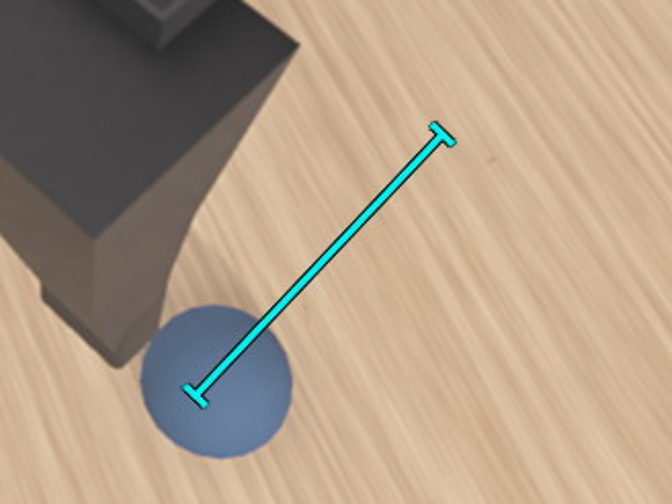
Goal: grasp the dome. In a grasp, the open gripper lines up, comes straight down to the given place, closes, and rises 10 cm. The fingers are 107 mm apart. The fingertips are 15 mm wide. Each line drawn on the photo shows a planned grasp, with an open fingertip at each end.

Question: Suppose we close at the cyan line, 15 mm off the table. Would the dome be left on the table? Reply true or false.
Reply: true
